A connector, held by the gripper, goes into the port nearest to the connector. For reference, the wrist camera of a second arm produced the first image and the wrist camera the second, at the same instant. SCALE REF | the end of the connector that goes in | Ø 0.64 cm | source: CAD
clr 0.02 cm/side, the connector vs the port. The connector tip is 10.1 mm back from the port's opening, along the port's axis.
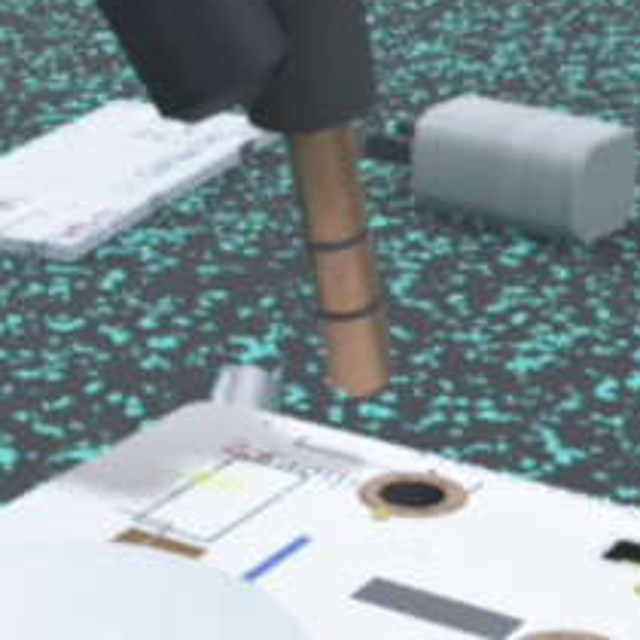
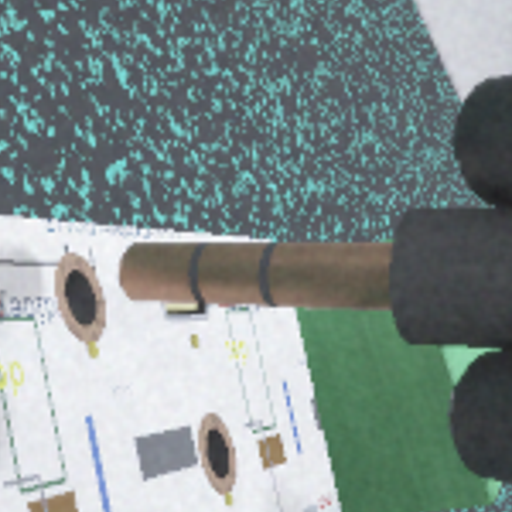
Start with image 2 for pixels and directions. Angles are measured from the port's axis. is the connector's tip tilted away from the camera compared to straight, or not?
yes

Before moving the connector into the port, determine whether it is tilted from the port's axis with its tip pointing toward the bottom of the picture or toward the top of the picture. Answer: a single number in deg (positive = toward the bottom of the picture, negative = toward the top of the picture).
-13.7

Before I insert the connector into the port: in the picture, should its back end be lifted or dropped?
Lifted

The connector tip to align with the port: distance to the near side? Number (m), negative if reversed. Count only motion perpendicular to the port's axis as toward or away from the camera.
-0.0062

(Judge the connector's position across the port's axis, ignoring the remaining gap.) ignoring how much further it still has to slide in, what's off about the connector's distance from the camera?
it's too close

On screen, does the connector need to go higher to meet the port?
No

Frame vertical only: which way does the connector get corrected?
Toward the bottom

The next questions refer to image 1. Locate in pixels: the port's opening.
[412, 494]

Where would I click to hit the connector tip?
[363, 383]

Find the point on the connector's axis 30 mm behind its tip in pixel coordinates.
[312, 102]

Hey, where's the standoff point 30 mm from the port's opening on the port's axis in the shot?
[425, 197]

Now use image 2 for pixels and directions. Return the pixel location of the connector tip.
[128, 272]

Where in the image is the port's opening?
[80, 298]

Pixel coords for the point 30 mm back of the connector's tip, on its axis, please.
[413, 276]

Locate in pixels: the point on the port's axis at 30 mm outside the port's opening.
[329, 232]

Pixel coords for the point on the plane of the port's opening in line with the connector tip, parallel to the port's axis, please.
[50, 293]

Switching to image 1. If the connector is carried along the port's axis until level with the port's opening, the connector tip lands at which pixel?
[360, 477]

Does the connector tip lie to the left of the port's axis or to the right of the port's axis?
left

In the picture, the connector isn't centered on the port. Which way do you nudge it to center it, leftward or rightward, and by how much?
Rightward, 5.2 mm
